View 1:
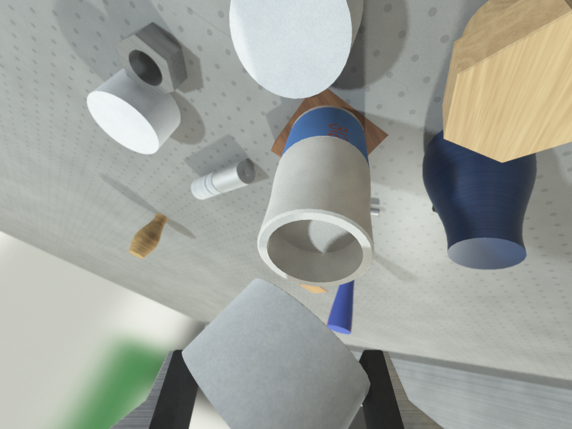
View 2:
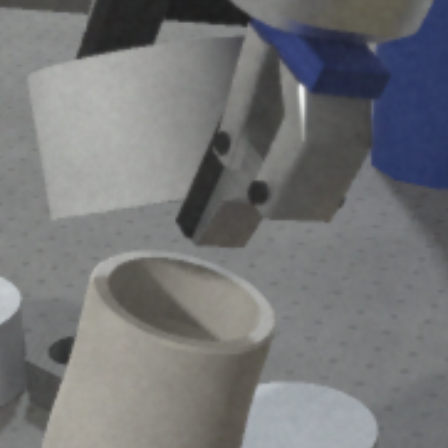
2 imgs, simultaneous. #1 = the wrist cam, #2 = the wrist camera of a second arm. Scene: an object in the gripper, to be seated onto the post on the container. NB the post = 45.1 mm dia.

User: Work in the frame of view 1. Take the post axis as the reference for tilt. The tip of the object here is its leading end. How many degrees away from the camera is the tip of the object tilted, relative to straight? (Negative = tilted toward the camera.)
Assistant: -10°
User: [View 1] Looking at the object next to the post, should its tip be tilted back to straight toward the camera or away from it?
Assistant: Its tip should be tilted back away from the camera.
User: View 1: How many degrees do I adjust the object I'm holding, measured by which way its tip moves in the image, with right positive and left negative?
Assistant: -32°
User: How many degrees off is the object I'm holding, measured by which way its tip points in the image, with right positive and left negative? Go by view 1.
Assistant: 32°
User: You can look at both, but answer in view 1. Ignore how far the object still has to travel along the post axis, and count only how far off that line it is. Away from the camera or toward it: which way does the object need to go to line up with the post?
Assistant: toward
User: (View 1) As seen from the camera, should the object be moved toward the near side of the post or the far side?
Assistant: near
